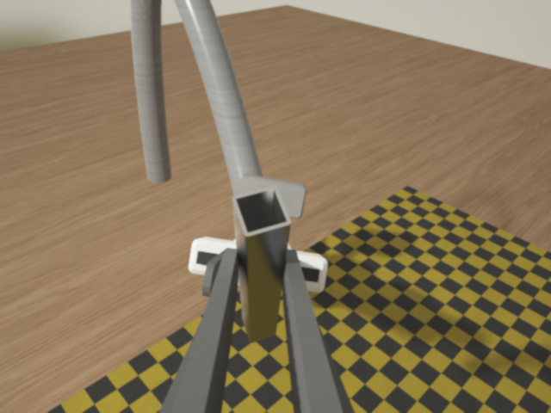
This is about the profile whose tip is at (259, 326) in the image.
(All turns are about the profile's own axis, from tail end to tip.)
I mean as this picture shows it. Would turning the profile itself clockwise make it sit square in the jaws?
Yes
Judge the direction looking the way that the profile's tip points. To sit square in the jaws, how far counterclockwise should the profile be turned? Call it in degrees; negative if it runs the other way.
-19
